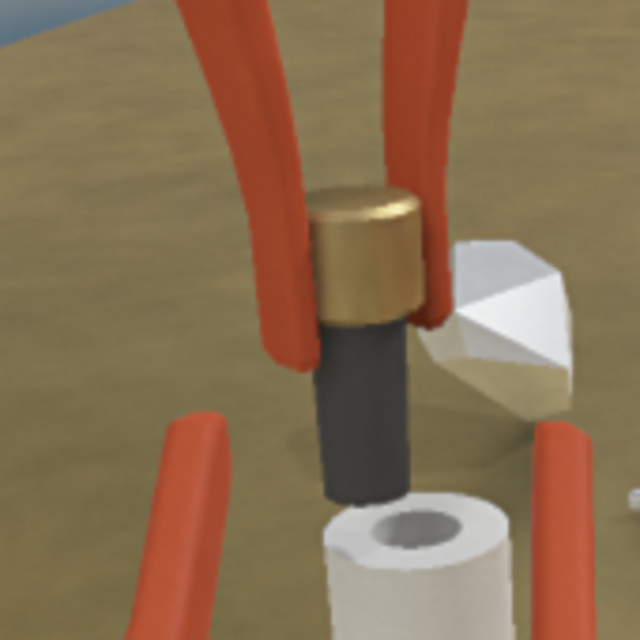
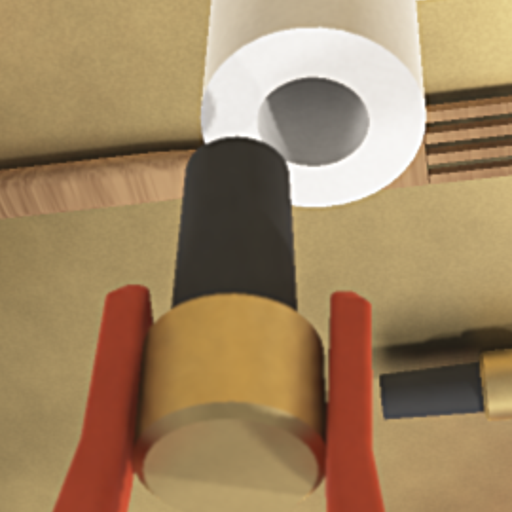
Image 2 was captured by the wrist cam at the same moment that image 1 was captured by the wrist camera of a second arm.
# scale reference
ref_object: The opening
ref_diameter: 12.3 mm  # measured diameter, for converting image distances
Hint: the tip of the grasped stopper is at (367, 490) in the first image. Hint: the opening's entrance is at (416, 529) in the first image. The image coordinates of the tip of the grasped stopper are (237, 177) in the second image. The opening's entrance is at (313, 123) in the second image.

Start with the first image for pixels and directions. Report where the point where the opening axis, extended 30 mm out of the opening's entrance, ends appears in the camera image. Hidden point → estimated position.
(401, 311)

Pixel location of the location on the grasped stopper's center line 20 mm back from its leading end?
(358, 340)

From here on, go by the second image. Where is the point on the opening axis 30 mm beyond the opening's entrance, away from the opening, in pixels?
(312, 329)

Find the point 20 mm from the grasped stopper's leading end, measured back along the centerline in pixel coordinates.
(234, 317)

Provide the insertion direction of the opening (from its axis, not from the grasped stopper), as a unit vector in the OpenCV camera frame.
[0.00, -0.77, 0.64]

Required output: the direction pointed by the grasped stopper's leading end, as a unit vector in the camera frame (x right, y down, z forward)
[-0.03, -0.76, 0.65]

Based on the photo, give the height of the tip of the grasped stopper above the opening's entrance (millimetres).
8.2

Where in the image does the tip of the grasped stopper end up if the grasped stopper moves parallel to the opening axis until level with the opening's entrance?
(240, 127)

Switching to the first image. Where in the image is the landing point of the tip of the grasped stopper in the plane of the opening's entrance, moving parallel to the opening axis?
(372, 549)

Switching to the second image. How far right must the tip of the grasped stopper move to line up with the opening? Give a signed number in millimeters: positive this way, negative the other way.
7.8

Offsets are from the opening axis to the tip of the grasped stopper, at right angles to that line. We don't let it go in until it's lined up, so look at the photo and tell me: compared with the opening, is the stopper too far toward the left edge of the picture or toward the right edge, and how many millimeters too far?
Toward the left edge, 7.8 mm

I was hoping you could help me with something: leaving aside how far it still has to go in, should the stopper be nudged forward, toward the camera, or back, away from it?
forward

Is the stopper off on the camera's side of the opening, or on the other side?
the other side

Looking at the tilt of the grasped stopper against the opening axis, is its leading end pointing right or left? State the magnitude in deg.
1° left

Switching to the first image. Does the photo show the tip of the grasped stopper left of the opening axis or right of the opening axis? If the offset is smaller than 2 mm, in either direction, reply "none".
Left

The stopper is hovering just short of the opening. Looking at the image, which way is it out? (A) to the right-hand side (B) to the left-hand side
B
